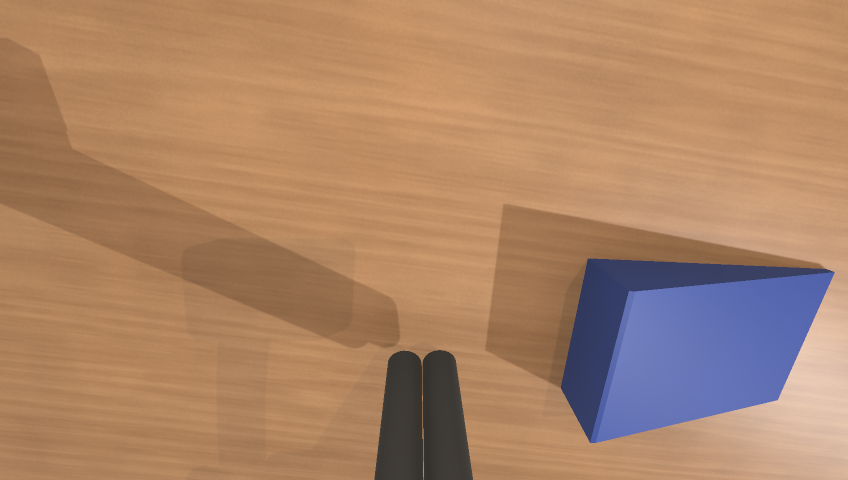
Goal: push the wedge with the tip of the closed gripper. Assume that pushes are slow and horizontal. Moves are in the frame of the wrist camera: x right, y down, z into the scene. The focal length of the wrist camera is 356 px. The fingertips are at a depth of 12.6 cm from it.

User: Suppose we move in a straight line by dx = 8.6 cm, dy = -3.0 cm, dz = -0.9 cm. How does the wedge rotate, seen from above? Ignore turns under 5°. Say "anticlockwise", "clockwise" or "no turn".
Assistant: clockwise

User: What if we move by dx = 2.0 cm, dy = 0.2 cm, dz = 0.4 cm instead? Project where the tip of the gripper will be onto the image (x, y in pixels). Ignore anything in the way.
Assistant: [476, 376]
